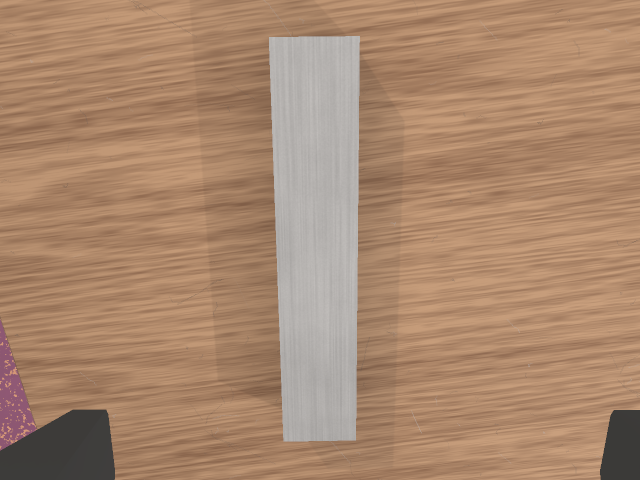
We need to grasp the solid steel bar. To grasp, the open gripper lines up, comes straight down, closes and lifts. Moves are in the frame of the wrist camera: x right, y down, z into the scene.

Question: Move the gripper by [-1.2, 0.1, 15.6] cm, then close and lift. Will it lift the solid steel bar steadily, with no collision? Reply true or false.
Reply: false

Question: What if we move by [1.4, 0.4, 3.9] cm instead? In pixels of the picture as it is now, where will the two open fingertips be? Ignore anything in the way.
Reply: [217, 399] and [572, 400]

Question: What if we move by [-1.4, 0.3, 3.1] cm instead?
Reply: [107, 405] and [486, 406]

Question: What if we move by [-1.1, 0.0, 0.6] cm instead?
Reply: [74, 431] and [538, 431]

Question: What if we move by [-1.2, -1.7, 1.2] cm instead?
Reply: [83, 348] and [524, 349]
